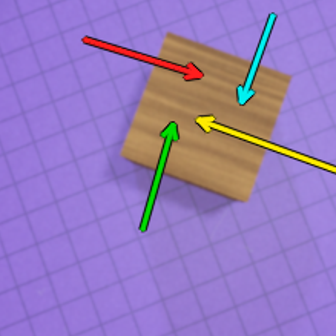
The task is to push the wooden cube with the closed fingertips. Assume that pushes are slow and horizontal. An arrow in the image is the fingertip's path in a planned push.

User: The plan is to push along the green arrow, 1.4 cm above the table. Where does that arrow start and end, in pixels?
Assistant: From (142, 229) to (173, 125)

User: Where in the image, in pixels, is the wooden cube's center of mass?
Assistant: (204, 124)

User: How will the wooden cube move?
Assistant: It slides, and turns clockwise by about 40° (seen from above).
